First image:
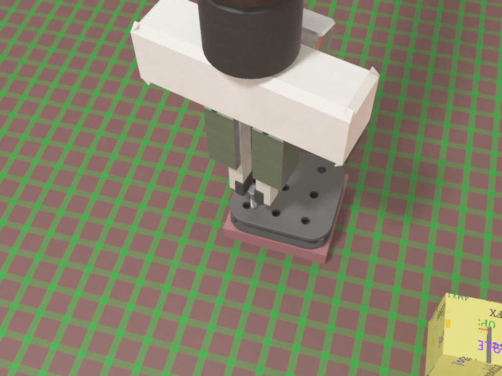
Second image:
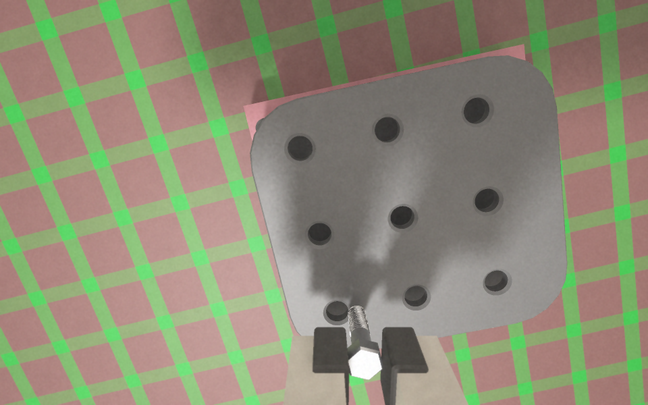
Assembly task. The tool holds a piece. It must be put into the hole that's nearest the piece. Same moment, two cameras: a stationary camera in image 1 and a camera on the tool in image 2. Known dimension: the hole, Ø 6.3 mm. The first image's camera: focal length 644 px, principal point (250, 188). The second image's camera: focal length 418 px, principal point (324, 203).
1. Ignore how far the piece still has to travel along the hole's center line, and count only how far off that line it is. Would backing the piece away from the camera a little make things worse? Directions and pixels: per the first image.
No

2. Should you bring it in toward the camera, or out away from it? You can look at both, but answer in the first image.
Out away from it

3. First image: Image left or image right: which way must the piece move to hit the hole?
Image left

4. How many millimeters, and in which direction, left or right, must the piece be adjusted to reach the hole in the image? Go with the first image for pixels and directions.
4.9 mm, left

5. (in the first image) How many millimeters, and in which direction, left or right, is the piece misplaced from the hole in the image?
4.9 mm, right
